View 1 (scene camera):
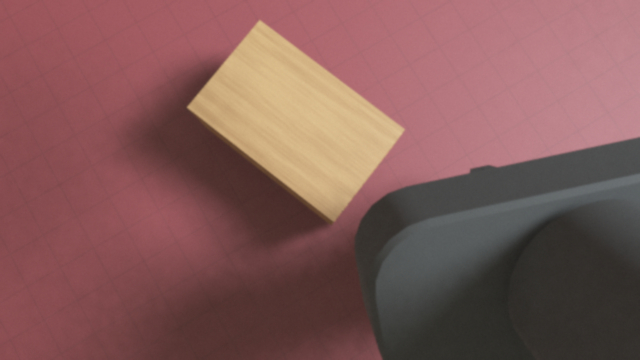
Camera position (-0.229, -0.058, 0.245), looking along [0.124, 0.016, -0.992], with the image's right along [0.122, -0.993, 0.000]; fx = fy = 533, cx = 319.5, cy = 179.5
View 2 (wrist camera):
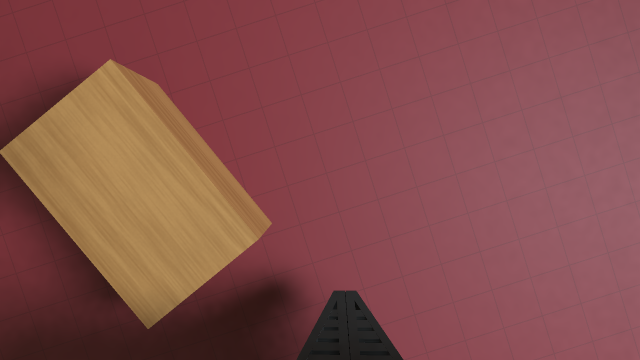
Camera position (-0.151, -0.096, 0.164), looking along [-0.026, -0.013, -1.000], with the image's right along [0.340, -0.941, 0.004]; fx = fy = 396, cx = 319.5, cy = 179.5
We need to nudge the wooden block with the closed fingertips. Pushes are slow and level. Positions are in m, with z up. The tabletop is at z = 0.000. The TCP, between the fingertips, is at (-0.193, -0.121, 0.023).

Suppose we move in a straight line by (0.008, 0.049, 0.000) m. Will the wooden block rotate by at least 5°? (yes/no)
no

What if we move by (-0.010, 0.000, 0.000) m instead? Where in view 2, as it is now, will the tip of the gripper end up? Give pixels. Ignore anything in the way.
(334, 328)

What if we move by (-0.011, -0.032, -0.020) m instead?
(403, 337)
